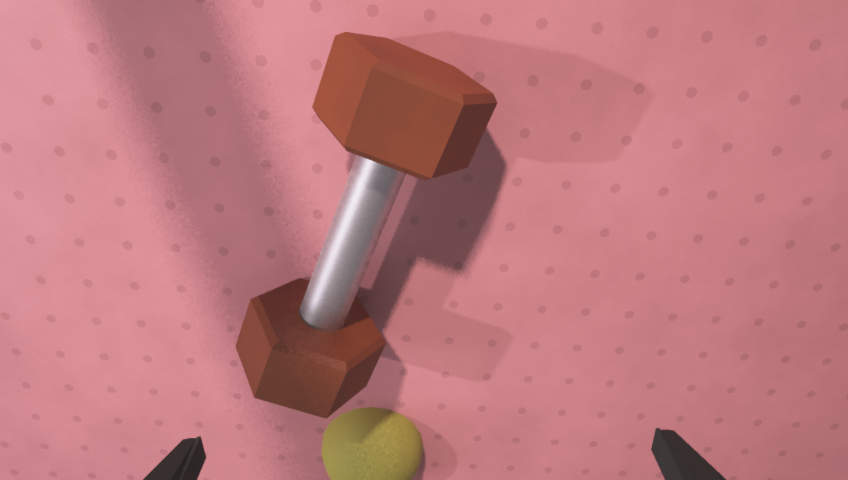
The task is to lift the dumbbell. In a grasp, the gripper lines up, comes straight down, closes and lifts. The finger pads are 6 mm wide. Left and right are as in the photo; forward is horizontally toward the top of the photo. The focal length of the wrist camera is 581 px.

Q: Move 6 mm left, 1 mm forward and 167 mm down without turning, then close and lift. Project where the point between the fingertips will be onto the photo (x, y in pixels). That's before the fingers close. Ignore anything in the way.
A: (408, 154)

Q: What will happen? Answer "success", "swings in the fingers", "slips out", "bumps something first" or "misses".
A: slips out

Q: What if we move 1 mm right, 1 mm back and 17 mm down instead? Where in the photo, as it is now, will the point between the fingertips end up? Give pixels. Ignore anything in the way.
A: (432, 387)

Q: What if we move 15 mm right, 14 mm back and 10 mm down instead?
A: (496, 453)
